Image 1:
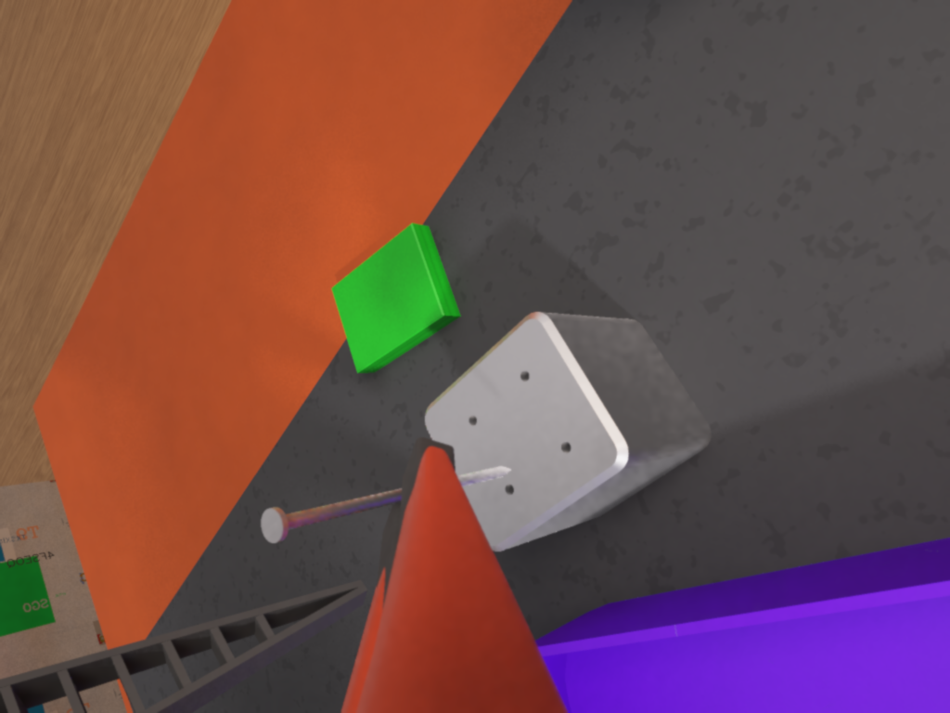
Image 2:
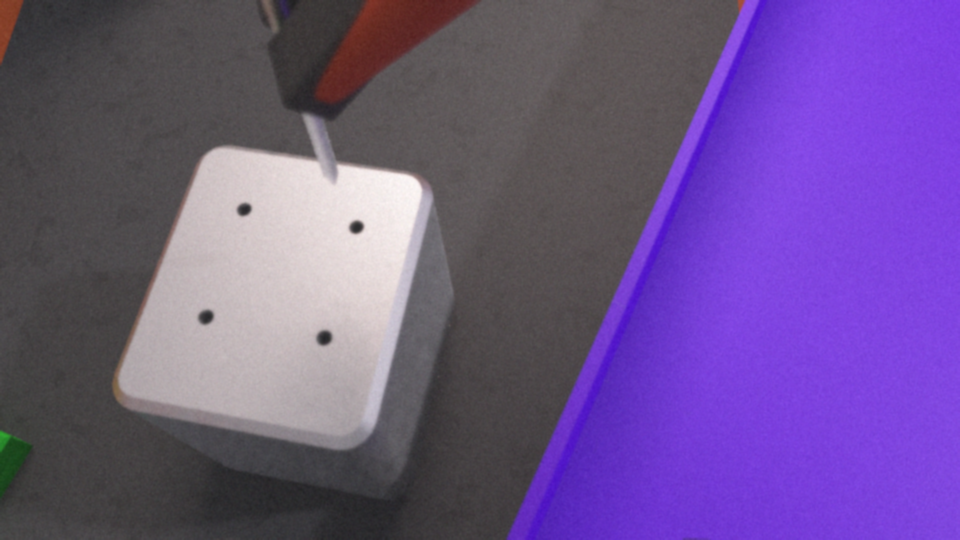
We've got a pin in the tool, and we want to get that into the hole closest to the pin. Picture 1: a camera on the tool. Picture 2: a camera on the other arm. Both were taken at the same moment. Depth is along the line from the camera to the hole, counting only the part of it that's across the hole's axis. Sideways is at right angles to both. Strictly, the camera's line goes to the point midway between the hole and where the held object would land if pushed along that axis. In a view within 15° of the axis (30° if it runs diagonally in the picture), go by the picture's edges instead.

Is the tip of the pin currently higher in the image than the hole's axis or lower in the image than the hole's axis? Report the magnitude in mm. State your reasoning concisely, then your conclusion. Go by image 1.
Leading end at [510, 469], hole at [566, 447]
Gap along the axis ≈ 20.1 mm
Pushed straight in, it lands at [560, 459]
Its miss has a component of 10.2 px toward the bottom of the picture
Scale that way ≈ 4.21 px/mm
Offset = 10.2 / 4.21 = 2.4 mm
Final answer: lower, 2.4 mm
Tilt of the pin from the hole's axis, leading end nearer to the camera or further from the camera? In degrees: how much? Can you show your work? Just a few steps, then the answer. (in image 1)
If it were straight, the pin would be seen about 37° from end-on
It's seen about 35° from end-on
Its back end leans 37 - 35 = 2° nearer to the camera, so its leading end points further from the camera
Final answer: further, 2 degrees
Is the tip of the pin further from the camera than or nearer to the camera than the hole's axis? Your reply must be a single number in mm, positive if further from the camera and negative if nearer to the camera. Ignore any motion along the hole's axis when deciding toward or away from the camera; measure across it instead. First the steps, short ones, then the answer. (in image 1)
Image 1: leading end at [510, 469], hole at [566, 447]
Image 2: leading end at [334, 185], hole at [356, 227]
Let g be the gap along the axis, d the offset away from image 1's camera, and s the offset downward in image 1
s ≈ 2.4 mm
In image 1 it looks 12.9 mm out along the axis: 0.54 g + 0.84 d - 0.01 s = 12.9
In image 2 it looks 7.0 mm out along the axis: 0.49 g - 0.49 d - 0.72 s = 7.0
Solving: g = 20.2 mm, d = 2.4 mm
Final answer: 2.4
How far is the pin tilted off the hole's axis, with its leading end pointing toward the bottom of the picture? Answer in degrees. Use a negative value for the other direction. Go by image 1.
-1
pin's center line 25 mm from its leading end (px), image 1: [437, 486]
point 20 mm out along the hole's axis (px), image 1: [516, 456]
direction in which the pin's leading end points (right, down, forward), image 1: [0.60, -0.01, 0.80]
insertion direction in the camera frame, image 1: [0.63, 0.00, 0.77]
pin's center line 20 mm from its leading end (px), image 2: [307, 102]
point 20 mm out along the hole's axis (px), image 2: [331, 166]
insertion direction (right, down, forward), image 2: [0.05, 0.41, 0.91]
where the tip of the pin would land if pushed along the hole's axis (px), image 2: [359, 244]
